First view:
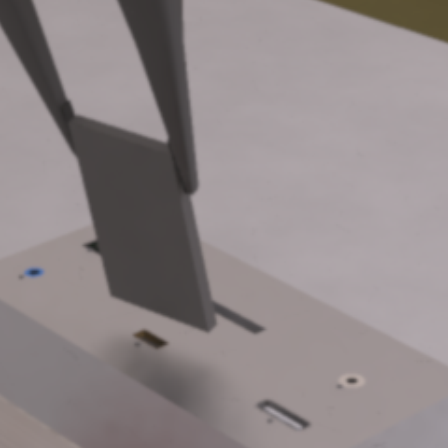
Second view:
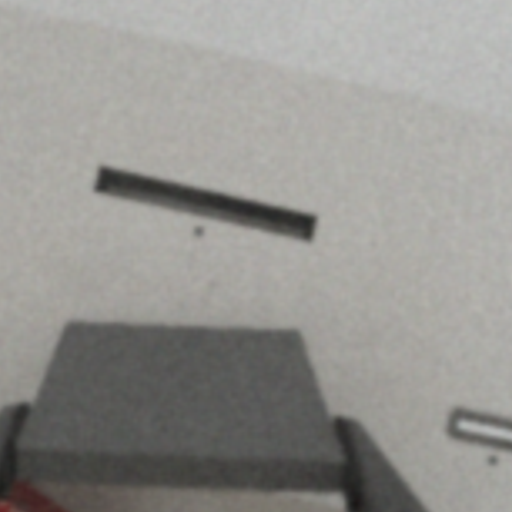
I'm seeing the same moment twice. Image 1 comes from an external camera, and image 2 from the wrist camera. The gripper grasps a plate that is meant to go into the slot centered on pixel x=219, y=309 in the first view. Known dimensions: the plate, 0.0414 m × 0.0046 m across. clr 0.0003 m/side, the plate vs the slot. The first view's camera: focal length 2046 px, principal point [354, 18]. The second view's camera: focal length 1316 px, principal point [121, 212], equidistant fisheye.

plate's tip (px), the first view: [163, 310]
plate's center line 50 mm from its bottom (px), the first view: [135, 189]
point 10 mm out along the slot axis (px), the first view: [218, 282]
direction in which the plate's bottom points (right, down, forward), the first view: [0.12, 0.84, 0.53]
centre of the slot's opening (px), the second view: [205, 203]
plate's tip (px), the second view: [182, 337]
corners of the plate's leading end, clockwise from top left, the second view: [66, 320], [299, 329], [298, 354], [66, 345]
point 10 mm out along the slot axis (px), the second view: [206, 197]
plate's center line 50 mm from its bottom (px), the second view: [180, 421]
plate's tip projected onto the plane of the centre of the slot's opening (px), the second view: [182, 338]
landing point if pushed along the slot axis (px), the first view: [163, 336]
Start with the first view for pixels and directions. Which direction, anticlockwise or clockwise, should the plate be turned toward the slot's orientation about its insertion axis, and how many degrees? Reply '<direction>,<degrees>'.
clockwise,11
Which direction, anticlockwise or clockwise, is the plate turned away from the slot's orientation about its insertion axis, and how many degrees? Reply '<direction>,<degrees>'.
anticlockwise,11
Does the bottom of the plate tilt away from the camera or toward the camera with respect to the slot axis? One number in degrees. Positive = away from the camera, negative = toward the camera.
11
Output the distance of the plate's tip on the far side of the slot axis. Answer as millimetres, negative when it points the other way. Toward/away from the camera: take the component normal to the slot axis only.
-17.7
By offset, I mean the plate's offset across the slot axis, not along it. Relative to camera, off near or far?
Near
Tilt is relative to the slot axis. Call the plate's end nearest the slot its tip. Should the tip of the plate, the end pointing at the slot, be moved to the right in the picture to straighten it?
No
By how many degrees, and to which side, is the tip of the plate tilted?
9° to the right
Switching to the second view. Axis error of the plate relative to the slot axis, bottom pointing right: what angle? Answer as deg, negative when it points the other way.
0
